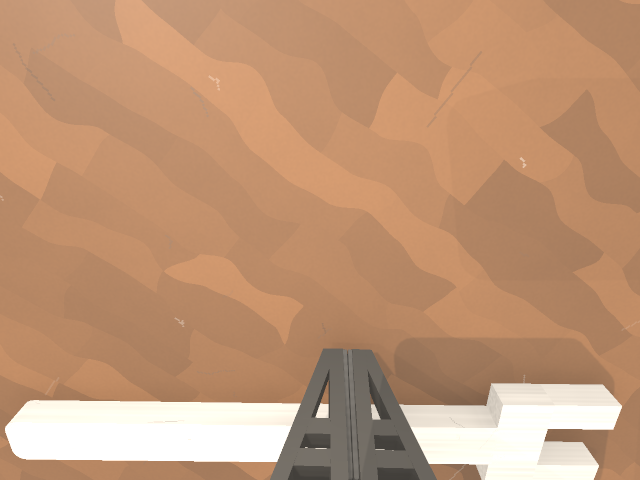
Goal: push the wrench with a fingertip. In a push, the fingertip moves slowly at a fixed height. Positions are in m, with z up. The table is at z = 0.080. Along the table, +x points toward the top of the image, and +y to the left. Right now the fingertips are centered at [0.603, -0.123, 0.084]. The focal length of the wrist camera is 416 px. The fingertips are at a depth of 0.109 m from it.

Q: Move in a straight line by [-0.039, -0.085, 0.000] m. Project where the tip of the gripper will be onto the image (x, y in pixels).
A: [626, 460]

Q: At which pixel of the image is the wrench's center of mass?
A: [336, 433]

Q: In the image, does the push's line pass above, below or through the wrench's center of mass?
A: Above it

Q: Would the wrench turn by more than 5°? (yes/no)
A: yes
